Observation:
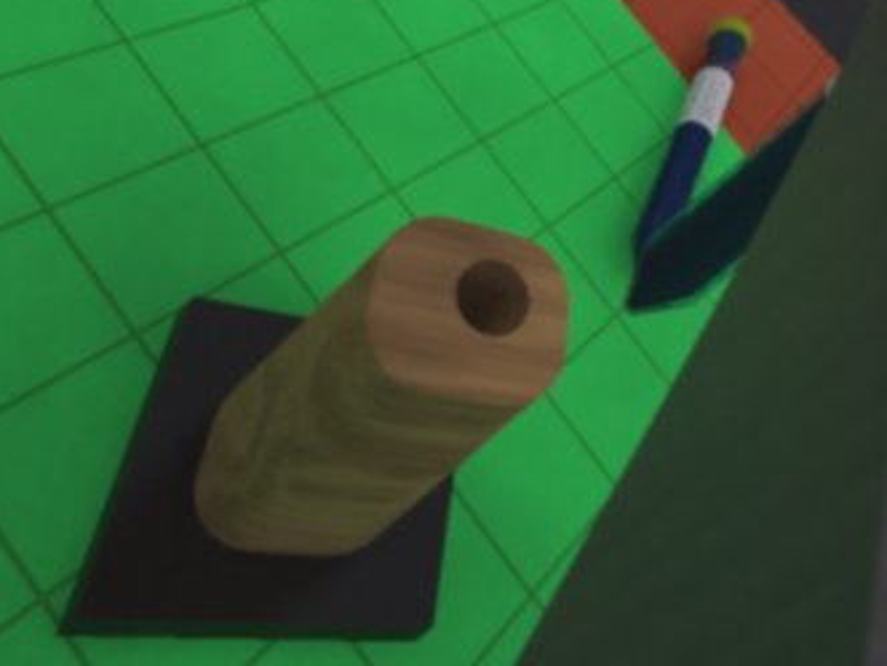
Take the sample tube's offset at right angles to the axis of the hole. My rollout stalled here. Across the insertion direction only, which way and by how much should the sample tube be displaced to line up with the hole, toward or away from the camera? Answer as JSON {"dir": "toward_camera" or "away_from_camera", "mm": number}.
{"dir": "away_from_camera", "mm": 3.4}
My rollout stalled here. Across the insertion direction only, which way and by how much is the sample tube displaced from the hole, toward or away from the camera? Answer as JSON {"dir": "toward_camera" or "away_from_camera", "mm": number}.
{"dir": "toward_camera", "mm": 3.4}
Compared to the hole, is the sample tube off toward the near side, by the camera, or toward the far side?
Toward the near side, 3.4 mm.
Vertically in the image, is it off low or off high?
Low
